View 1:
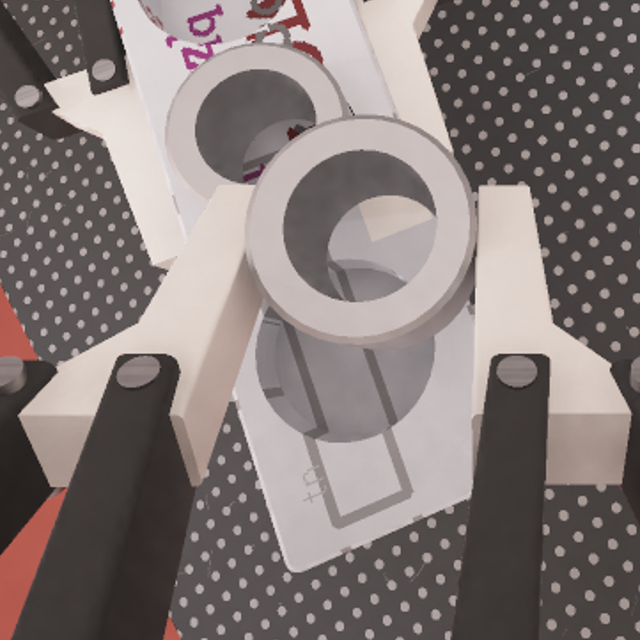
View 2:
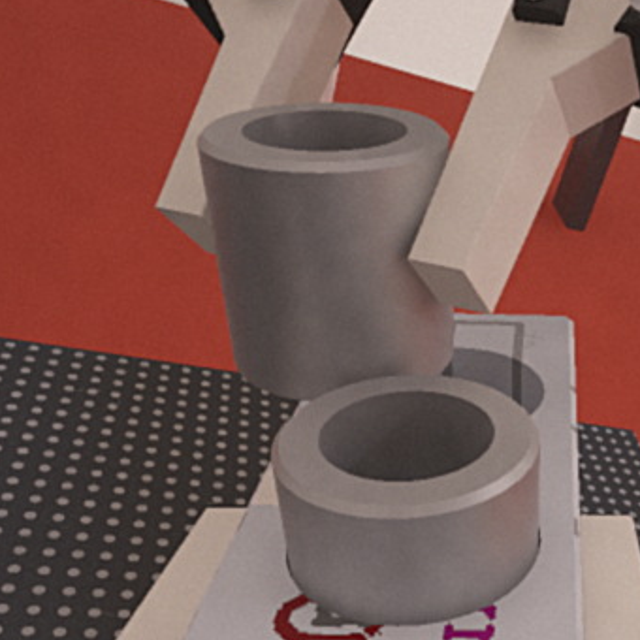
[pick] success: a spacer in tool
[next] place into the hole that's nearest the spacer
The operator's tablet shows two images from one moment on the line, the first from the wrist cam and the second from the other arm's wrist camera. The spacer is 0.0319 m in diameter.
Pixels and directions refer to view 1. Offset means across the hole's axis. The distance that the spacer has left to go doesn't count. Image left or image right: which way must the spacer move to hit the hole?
Image left

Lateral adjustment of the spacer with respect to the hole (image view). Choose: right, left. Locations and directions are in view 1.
Left

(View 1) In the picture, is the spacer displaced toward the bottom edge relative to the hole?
No

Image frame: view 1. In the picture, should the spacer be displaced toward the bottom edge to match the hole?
Yes

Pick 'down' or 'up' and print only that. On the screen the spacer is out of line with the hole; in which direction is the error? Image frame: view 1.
up
